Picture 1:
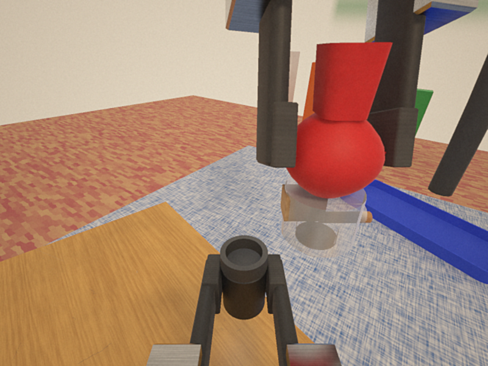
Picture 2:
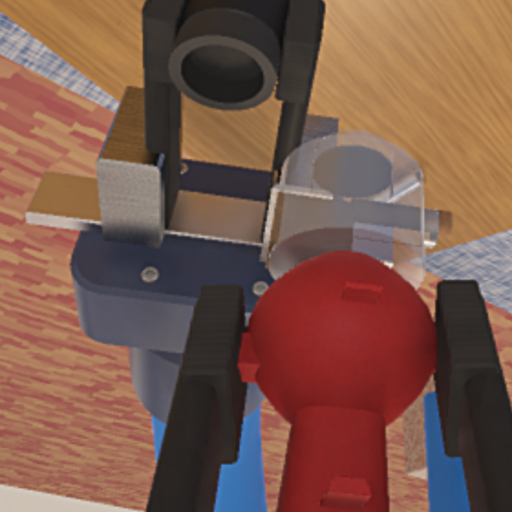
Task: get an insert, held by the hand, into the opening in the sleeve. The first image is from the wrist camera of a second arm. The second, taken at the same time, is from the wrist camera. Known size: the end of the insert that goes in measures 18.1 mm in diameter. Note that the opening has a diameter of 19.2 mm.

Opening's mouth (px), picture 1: (243, 251)
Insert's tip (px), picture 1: (313, 243)
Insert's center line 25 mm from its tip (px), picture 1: (322, 198)
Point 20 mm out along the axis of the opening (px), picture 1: (243, 220)
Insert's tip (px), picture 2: (354, 153)
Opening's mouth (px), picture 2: (222, 75)
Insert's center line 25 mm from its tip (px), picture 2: (347, 250)
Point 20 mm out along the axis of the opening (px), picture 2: (205, 143)
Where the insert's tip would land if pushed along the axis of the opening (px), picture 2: (356, 115)
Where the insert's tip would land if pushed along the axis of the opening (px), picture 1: (310, 261)

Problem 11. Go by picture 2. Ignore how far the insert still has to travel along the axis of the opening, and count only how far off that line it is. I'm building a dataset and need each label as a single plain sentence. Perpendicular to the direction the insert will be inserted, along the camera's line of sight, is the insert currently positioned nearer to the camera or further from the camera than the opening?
It is positioned further from the camera.
